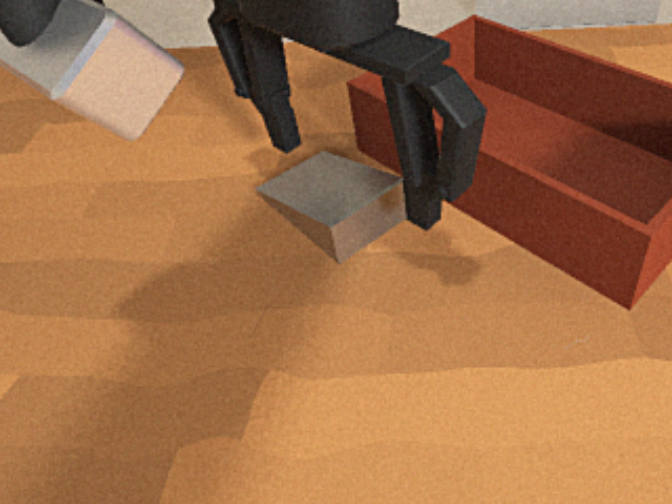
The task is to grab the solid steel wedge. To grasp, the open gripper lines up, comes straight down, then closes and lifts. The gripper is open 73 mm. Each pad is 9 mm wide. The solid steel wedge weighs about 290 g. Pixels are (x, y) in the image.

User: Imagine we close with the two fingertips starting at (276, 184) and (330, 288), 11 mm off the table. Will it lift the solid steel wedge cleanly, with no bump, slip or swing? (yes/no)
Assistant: no
